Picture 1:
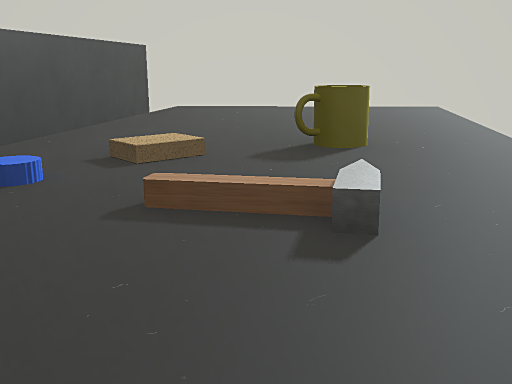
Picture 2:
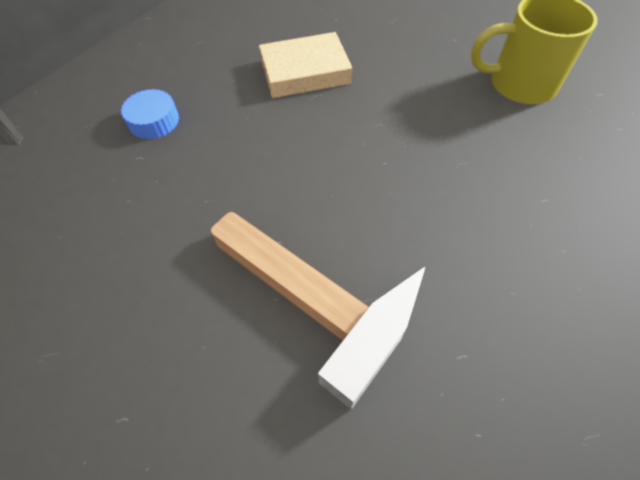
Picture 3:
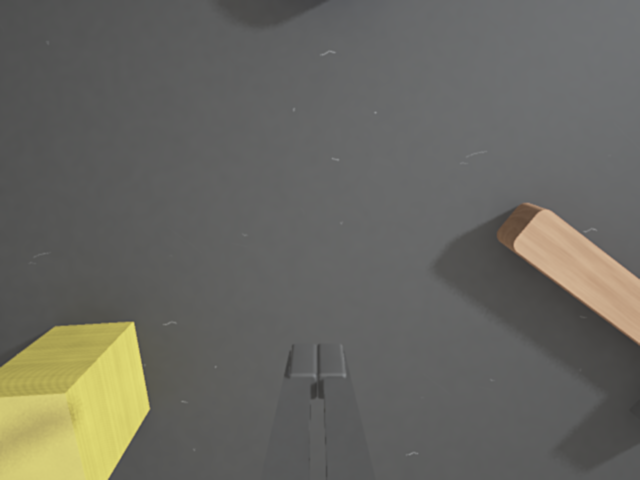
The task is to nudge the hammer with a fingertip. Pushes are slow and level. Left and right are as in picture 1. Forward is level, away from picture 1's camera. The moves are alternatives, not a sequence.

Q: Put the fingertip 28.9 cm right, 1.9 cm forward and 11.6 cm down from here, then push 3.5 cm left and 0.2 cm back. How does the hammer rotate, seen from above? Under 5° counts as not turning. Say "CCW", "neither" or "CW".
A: neither

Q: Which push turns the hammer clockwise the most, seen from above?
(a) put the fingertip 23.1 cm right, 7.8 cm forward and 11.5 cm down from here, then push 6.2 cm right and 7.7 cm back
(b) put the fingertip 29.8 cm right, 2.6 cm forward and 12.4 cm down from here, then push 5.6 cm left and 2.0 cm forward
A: (a)

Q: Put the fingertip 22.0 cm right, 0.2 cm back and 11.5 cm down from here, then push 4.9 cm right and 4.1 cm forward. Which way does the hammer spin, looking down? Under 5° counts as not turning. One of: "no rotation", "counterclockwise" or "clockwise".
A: clockwise

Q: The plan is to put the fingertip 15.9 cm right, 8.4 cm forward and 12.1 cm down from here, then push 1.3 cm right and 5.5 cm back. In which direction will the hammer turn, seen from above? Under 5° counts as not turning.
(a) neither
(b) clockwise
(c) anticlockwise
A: c

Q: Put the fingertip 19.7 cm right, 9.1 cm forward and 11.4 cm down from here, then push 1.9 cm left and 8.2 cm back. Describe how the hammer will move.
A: It slides, and turns counterclockwise by about 30° (seen from above).

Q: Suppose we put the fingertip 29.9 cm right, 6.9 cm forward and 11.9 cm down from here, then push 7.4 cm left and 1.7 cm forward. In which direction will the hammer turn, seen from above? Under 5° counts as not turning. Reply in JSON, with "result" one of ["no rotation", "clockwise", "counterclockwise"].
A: {"result": "counterclockwise"}

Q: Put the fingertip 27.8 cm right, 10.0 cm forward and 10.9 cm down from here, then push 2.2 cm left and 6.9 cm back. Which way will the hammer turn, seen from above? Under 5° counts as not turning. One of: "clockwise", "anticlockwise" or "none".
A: none
